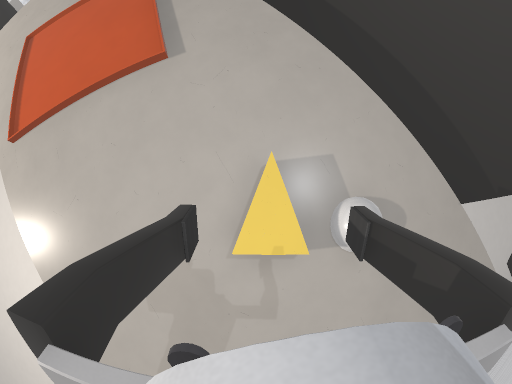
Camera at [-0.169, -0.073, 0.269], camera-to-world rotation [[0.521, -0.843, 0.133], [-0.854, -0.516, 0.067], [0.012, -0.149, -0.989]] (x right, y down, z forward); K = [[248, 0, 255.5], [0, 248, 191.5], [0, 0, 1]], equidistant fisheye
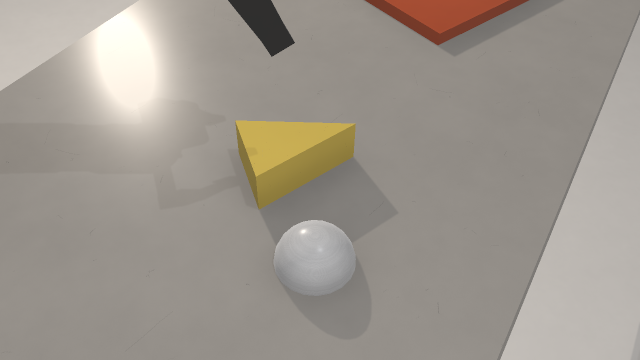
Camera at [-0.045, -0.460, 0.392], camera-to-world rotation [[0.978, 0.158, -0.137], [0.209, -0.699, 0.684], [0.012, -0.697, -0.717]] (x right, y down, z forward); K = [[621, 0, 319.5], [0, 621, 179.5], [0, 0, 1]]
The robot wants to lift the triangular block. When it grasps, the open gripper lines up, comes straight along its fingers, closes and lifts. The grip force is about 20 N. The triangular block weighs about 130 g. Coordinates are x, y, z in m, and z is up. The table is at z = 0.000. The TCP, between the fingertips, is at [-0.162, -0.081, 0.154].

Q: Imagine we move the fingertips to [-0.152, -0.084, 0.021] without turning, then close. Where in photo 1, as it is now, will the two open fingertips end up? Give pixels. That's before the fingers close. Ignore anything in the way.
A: [234, 219] and [306, 220]

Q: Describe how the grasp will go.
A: It's held firmly, and lifts cleanly.
